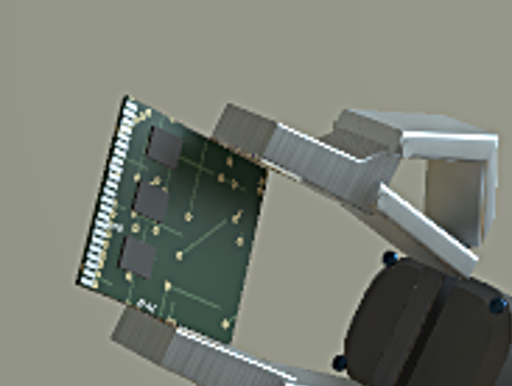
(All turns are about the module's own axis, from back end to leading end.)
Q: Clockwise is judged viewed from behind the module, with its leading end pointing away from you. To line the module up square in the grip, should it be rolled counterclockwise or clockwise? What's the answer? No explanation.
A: counterclockwise
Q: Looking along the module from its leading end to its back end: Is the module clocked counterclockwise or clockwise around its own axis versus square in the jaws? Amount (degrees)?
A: counterclockwise, 19°
